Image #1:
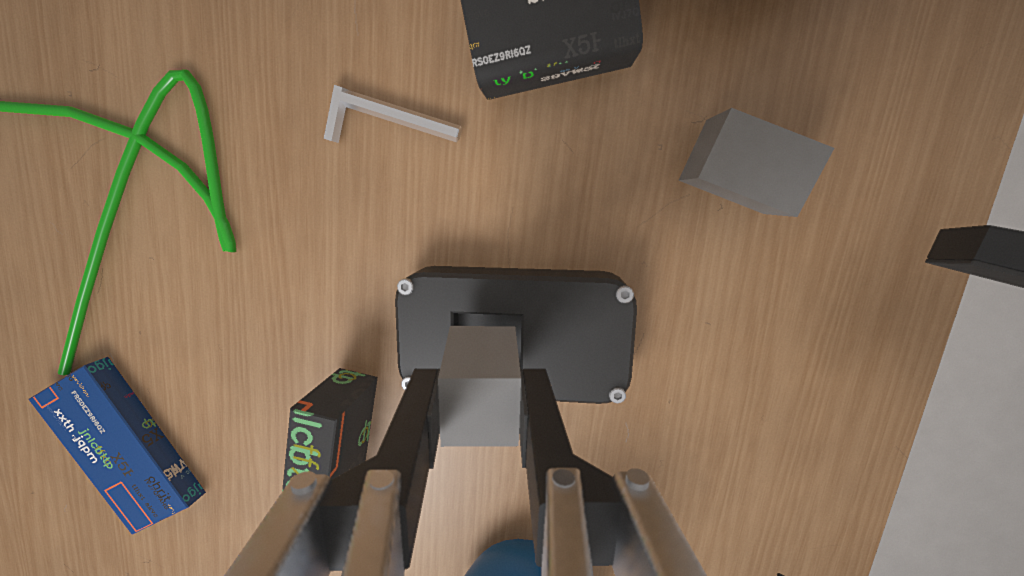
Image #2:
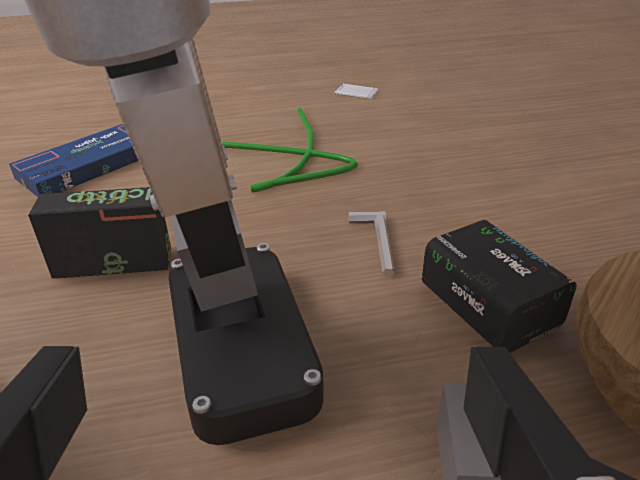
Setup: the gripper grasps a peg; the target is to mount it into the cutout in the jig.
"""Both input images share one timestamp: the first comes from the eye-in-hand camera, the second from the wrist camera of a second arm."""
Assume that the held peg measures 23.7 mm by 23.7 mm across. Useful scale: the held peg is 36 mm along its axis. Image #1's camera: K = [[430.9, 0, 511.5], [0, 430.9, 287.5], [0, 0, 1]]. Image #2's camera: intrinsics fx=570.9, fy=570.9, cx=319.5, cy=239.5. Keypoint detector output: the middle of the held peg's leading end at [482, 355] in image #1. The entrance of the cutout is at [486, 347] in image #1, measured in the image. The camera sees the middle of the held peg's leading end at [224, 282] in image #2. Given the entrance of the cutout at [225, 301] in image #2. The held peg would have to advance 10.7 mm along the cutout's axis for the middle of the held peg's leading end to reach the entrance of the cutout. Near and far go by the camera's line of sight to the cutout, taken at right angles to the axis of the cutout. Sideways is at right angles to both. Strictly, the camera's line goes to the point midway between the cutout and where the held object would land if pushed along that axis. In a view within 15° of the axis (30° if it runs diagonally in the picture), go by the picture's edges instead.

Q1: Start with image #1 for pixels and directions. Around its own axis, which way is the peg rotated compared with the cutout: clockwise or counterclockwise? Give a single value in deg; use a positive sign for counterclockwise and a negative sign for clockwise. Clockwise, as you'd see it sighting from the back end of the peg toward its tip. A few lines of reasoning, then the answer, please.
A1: Across its tip, its midline runs from [450, 355] to [514, 355]
Matched to the cutout, that would run from [450, 355] to [514, 354]
So it's rolled about 1° clockwise
Answer: -1

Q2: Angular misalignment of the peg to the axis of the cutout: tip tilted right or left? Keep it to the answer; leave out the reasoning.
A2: left

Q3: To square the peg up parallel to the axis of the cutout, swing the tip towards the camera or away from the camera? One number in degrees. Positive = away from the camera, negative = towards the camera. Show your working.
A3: Tip at [482, 355]
30 mm back along its center line: [480, 402]
If it were straight, that would be at [467, 390]
The difference has a component of 6.2 px away from the camera
At about 2.98 px/mm, that's 6.2 / 2.98 = 2.1 mm
Its back end leans asin(2.1 / 30) = 4° that way, so its tip points towards the camera
Answer: +4
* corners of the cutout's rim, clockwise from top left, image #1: [452, 313], [521, 316], [519, 381], [453, 377]
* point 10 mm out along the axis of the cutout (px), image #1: [482, 357]
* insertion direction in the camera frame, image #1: [0.09, -0.21, 0.97]
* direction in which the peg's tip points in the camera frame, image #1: [-0.04, -0.34, 0.94]
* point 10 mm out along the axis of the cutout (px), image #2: [222, 284]
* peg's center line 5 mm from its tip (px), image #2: [222, 274]
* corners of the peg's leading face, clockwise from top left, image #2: [193, 270], [246, 255], [258, 295], [201, 311]
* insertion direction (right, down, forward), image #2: [0.01, 0.81, 0.59]
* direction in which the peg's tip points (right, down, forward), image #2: [0.10, 0.70, 0.71]
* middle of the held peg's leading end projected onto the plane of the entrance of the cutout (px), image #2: [227, 301]
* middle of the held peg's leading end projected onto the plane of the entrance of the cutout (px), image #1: [486, 345]
